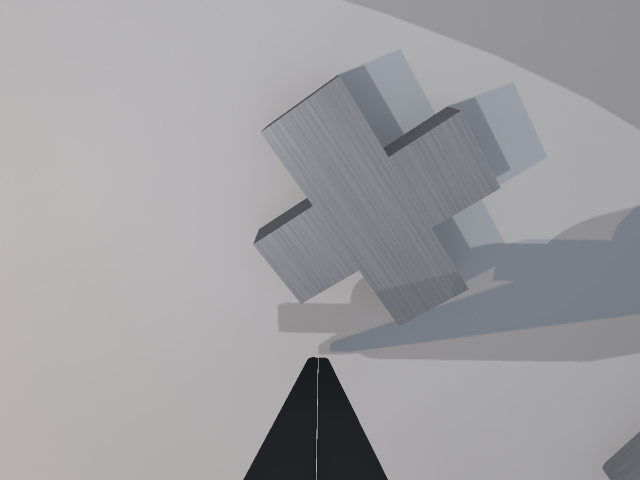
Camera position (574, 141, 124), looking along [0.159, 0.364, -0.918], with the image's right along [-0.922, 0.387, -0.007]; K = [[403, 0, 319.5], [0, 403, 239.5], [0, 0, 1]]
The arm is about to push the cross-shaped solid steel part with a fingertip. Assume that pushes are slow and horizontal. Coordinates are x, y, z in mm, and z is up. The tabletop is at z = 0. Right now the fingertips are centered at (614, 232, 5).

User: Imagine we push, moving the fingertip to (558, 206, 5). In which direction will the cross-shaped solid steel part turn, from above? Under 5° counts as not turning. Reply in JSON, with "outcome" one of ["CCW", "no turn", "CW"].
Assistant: {"outcome": "CCW"}
